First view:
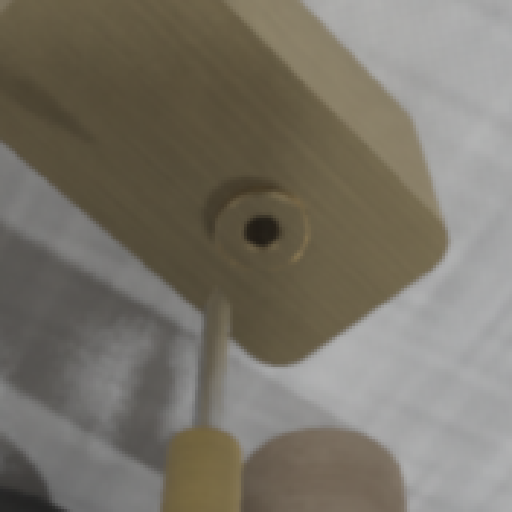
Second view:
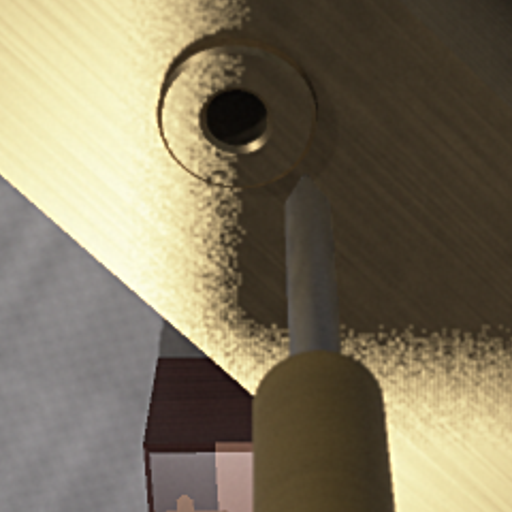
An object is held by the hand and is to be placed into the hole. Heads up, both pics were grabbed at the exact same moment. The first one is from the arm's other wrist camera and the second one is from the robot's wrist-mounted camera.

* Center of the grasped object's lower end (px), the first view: (218, 287)
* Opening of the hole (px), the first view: (262, 233)
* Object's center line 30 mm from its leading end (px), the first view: (203, 472)
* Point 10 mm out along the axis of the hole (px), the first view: (265, 280)
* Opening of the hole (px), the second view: (236, 120)
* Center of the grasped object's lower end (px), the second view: (305, 176)
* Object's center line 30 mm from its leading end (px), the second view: (320, 433)
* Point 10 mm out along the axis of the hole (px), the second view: (227, 188)
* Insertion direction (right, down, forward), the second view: [0.03, -0.41, 0.91]
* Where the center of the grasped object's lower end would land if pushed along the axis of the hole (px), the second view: (310, 109)
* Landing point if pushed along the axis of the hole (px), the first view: (218, 240)
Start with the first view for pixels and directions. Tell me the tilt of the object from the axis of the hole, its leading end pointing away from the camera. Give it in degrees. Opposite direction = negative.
-0.7
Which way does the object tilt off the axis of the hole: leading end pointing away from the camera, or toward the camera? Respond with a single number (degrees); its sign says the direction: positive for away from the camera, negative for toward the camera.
-0.7
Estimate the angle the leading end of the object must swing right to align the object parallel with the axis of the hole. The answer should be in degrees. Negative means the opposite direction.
-3.4
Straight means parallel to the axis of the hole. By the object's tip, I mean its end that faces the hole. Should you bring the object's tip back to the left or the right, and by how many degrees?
The left, 3.4°
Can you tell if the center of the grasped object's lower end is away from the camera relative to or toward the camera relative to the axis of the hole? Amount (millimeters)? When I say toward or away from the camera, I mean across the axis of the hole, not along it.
Away, 1 mm
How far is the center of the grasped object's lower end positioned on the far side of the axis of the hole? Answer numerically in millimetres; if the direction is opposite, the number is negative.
1
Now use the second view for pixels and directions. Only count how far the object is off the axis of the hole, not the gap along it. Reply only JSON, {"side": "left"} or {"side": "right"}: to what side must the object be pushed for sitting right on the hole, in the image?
{"side": "left"}
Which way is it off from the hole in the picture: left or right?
Right
